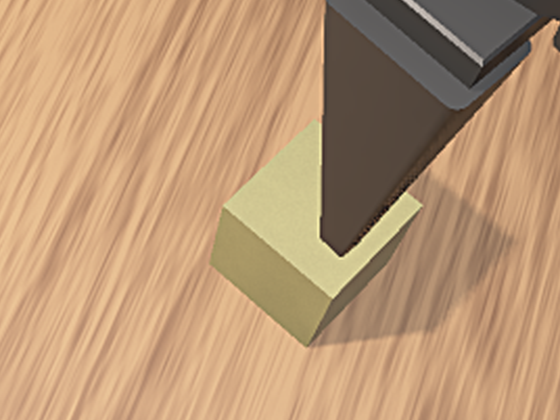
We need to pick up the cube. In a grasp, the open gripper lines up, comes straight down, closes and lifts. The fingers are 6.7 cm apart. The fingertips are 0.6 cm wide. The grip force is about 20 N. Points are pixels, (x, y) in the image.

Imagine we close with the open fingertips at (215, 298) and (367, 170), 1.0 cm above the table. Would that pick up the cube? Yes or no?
Yes
